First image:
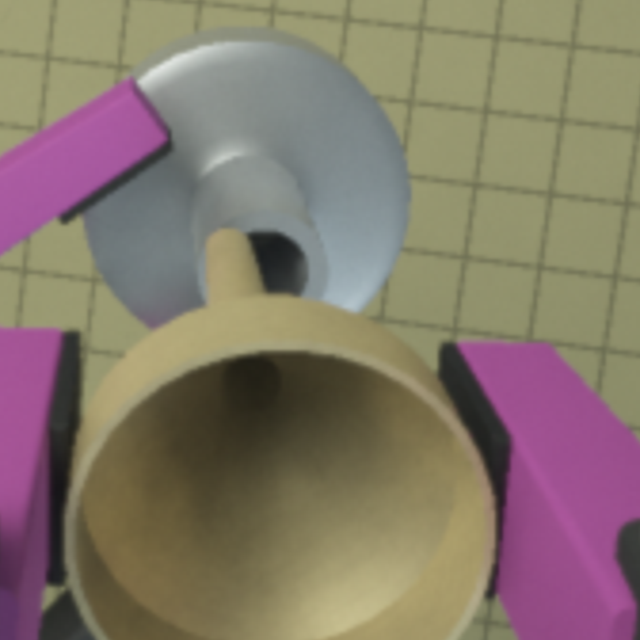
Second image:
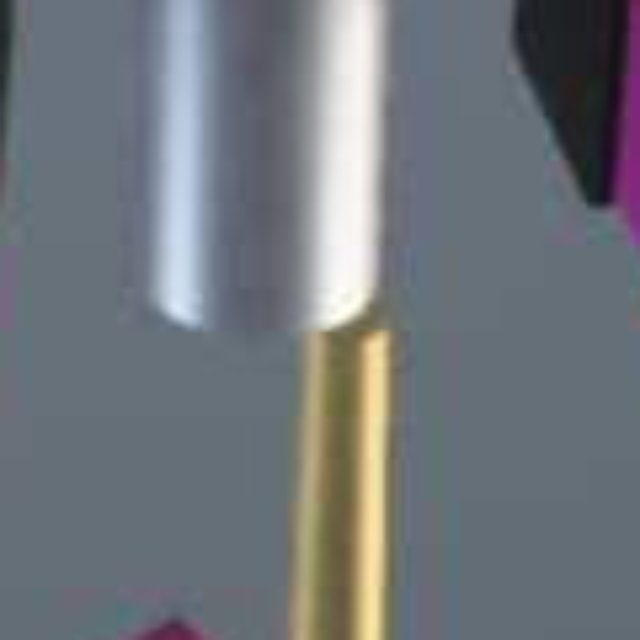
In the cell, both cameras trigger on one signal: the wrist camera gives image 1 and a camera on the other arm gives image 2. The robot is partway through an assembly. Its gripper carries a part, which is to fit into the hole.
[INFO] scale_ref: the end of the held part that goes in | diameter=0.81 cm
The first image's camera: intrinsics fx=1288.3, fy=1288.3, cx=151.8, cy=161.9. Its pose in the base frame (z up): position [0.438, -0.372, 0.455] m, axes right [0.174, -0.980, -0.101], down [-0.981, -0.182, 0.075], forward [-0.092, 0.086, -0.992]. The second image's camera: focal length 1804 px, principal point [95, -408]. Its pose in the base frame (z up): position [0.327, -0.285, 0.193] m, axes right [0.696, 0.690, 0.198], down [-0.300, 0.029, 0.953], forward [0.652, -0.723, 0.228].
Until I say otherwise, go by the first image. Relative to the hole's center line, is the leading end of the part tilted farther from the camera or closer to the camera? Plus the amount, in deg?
0°
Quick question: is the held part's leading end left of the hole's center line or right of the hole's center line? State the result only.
left
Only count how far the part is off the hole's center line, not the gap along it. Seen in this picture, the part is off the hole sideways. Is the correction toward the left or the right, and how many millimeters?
Toward the right, 4 mm
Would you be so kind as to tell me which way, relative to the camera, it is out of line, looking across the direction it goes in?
Toward the camera
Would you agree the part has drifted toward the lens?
Yes
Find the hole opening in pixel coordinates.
[263, 273]
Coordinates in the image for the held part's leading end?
[228, 250]
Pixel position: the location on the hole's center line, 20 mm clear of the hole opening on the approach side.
[276, 325]
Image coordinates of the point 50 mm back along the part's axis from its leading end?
[255, 407]
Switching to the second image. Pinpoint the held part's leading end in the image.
[343, 315]
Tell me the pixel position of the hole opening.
[253, 262]
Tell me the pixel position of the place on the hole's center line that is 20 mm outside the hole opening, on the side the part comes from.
[249, 492]
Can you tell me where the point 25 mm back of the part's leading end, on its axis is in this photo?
[333, 601]
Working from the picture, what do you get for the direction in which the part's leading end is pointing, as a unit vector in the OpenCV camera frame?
[0.00, -0.98, -0.21]
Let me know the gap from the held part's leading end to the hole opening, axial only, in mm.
3 mm
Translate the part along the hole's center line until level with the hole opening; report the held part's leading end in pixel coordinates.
[344, 275]
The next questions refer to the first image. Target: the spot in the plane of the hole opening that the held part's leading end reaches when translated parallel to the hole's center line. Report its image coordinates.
[226, 243]
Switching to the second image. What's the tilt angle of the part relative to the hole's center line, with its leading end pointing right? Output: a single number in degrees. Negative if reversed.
0
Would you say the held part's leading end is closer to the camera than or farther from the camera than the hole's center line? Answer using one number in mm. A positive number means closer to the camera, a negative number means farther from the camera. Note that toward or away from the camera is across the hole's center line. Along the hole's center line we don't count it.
1
